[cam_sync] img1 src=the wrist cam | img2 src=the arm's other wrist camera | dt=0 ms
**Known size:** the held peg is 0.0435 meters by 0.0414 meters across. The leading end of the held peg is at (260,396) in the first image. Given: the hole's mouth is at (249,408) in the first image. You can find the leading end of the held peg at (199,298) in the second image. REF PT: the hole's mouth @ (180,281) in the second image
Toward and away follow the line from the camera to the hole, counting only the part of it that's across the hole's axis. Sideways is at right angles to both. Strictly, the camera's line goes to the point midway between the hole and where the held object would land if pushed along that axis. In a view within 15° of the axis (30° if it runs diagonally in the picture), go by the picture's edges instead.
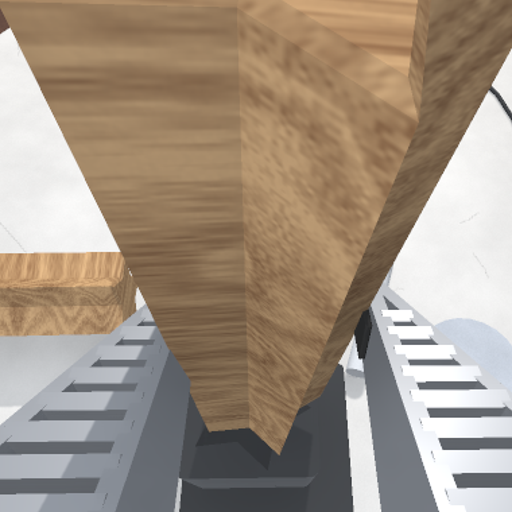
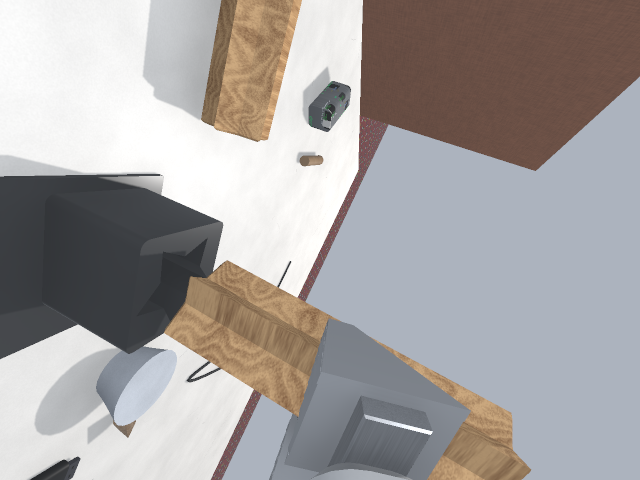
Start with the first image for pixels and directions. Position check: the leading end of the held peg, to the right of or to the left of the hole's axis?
right
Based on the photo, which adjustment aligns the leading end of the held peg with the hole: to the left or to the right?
left
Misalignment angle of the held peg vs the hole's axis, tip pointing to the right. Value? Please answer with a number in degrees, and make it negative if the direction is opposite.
-3
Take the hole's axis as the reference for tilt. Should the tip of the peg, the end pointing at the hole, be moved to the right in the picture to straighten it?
Yes
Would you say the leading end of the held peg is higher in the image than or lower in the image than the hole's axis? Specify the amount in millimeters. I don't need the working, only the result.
1.8 mm higher
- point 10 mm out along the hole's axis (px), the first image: (247,401)
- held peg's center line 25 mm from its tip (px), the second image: (241,323)
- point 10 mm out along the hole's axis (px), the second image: (197,290)
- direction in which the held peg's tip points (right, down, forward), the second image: [-0.88, -0.43, 0.20]
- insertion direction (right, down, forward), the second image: [-0.90, -0.38, 0.21]
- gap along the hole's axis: 11.0 mm
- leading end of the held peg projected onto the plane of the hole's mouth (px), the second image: (180,289)
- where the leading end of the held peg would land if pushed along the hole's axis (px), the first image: (261,403)
